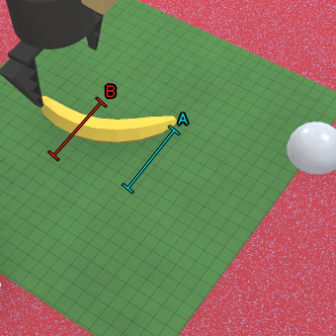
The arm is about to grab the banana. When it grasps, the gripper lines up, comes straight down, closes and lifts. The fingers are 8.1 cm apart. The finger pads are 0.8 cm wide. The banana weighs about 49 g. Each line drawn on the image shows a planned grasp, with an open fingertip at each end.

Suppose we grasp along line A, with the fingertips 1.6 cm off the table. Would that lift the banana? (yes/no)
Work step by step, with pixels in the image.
Open fingertips: (127, 188) and (174, 130)
Way in: clear.
Between the pads: nothing. They close 1.1 cm to the side of it.
Answer: no
